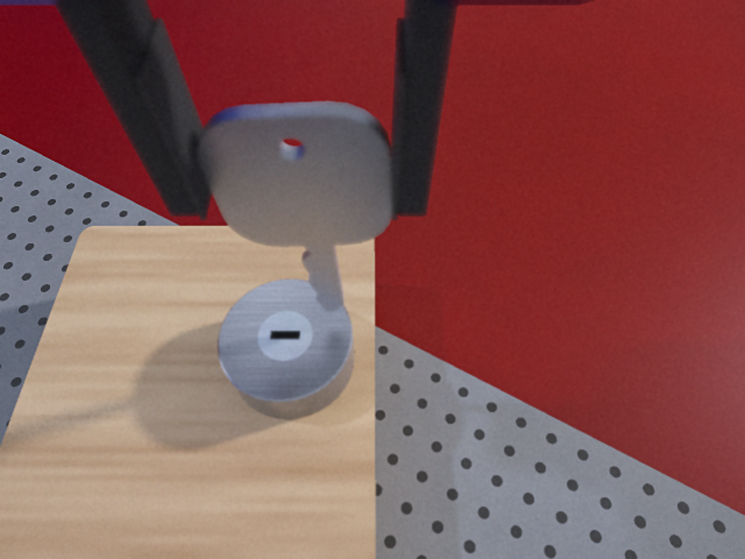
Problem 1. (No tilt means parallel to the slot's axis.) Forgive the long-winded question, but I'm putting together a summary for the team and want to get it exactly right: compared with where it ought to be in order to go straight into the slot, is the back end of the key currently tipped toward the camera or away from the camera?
Away

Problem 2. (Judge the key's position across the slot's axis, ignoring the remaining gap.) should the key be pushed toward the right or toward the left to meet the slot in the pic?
toward the left

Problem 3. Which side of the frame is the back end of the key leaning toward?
Left
